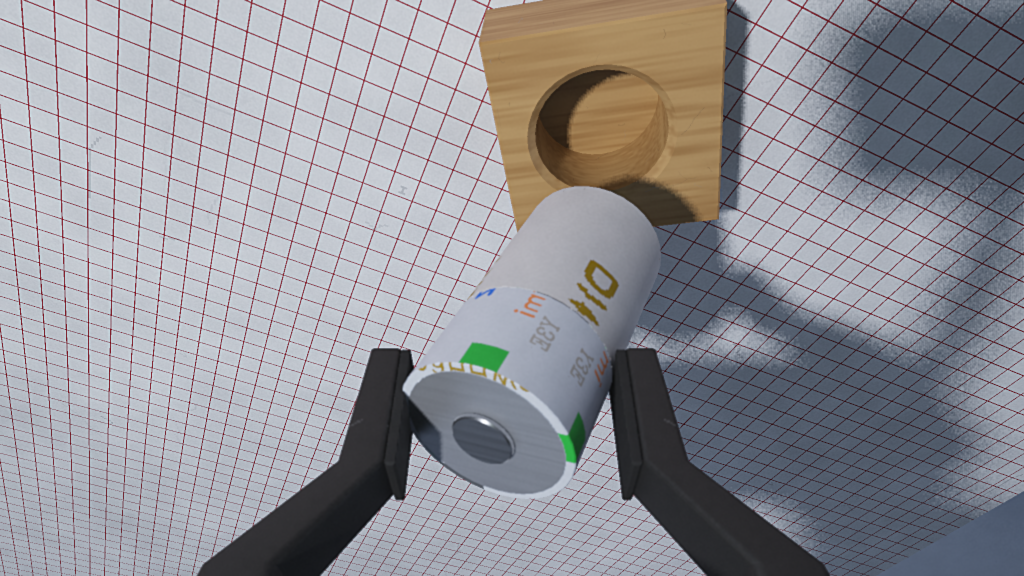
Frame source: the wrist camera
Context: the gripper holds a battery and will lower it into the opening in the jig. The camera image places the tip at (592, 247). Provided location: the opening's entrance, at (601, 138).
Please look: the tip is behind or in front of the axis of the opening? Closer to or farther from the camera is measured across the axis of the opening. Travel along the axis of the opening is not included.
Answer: behind

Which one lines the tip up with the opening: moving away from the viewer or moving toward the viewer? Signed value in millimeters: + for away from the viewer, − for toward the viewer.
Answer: -13.3

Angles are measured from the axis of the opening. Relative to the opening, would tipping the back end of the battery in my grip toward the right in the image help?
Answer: Yes

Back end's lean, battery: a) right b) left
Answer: b

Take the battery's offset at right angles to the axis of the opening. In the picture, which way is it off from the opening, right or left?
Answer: left

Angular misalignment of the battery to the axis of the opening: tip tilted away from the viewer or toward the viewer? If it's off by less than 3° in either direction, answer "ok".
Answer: away

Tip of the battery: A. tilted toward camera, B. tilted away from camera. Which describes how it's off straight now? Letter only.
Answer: B
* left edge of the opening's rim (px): (535, 147)
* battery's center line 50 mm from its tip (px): (509, 392)
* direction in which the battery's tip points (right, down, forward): [0.39, -0.59, 0.71]
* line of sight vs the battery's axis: 37°
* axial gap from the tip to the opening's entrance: 28.6 mm
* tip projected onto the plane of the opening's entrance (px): (587, 185)
